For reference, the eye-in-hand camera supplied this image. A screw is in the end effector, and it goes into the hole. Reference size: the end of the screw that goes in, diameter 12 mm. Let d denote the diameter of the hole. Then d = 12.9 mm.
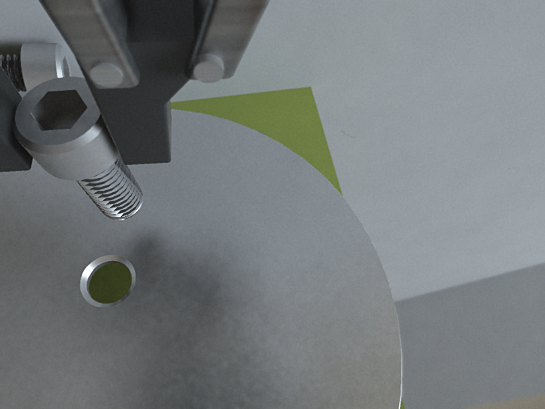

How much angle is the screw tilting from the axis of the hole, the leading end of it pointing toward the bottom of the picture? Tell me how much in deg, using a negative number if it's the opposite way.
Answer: 0
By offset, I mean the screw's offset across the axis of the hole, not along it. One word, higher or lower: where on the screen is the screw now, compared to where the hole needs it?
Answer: higher
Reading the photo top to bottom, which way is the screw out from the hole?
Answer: Toward the top
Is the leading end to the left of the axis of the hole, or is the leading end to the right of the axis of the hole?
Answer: Right
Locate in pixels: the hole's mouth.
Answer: (108, 280)
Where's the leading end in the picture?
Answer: (122, 201)
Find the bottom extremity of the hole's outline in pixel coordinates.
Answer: (104, 302)
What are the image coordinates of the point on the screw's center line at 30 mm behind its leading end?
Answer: (78, 138)
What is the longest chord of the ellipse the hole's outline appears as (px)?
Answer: 48 px
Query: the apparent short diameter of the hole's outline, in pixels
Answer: 41 px
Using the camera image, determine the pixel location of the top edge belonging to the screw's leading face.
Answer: (125, 182)
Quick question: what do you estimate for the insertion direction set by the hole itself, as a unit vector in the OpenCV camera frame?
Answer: [-0.05, 0.44, 0.89]
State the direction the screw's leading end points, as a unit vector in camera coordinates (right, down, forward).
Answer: [-0.01, 0.44, 0.90]
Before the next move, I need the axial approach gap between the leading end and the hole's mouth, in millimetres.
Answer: 18 mm
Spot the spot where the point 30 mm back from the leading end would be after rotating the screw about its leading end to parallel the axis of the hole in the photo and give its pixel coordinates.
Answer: (85, 137)
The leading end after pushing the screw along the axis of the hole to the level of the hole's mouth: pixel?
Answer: (136, 227)
